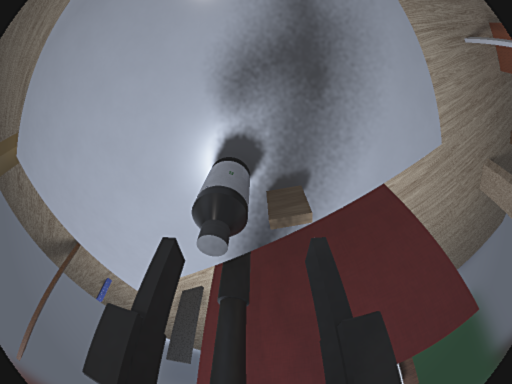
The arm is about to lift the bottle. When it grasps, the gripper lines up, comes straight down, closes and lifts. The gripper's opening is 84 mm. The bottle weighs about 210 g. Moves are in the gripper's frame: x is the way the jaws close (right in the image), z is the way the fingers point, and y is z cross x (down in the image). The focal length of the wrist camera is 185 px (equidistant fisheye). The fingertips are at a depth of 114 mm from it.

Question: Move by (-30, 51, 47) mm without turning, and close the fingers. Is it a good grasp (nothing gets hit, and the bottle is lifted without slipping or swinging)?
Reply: No.
